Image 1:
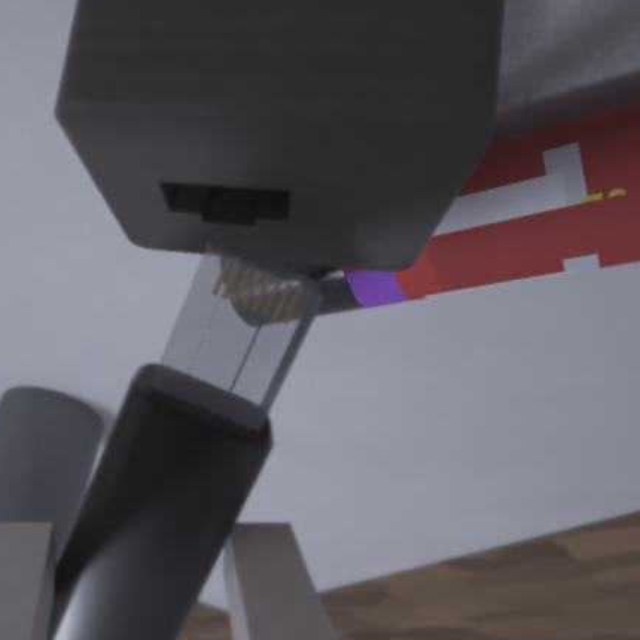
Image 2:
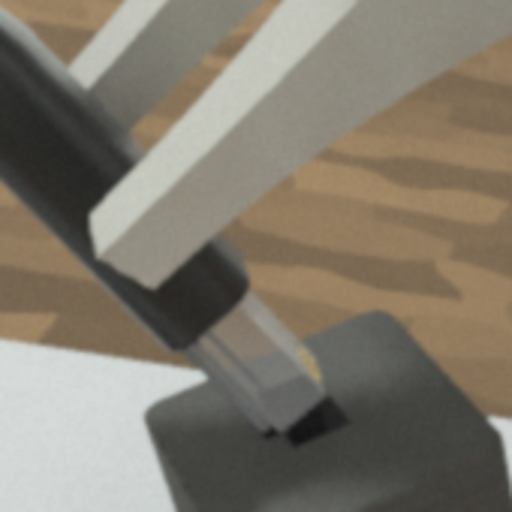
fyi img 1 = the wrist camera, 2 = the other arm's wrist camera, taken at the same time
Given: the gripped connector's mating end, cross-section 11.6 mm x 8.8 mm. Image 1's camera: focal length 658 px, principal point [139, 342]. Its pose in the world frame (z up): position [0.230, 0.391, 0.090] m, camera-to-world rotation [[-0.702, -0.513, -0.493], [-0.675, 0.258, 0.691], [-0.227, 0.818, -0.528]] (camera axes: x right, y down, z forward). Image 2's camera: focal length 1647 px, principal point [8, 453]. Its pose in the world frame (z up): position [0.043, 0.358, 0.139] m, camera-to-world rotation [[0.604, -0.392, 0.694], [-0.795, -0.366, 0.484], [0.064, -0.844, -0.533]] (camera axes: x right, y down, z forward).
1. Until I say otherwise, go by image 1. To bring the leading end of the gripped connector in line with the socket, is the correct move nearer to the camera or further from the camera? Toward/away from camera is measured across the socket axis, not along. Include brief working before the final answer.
Image 1: tip at [265, 264], socket at [225, 201]
Image 2: tip at [298, 395], socket at [302, 408]
Let g be the gap along the axis, d the offset away from image 1's camera, and s the offset to the right in image 1
s ≈ 4.7 mm
In image 1 it looks 5.3 mm out along the axis: 0.92 g + 0.39 d - 0.01 s = 5.3
In image 2 it looks 0.0 mm across the axis (right is positive): -0.99 d + 0.14 s = 0.0
Solving: g = 5.5 mm, d = 0.7 mm
Answer: Nearer
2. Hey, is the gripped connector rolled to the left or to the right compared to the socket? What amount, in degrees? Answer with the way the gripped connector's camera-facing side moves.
10 degrees right
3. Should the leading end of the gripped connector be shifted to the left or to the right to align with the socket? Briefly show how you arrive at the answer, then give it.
Tip at [265, 264], socket at [225, 201]
Gap along the axis ≈ 5.5 mm
Pushed straight in, it lands at [273, 210]
Its miss has a component of 48.4 px to the right
Scale that way ≈ 10.39 px/mm
Offset = 48.4 / 10.39 = 4.7 mm
Answer: Left
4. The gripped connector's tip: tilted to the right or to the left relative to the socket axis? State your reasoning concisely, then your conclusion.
Tip at [265, 264]
30 mm back along its center line: [152, 518]
If it were straight, that would be at [220, 588]
The difference has a component of 79.8 px to the left
At about 10.22 px/mm, that's 79.8 / 10.22 = 7.8 mm
Its rear end leans asin(7.8 / 30) = 15° that way, so its tip points to the right
Answer: Right
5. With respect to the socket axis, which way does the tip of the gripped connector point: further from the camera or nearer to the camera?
Nearer
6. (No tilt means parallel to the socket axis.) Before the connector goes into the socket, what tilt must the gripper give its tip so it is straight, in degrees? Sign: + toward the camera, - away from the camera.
-26°
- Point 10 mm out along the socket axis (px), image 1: [210, 300]
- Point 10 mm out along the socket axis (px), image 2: [284, 340]
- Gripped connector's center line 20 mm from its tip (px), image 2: [179, 272]
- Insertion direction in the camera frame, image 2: [0.31, 0.75, 0.58]
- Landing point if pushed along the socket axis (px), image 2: [308, 432]
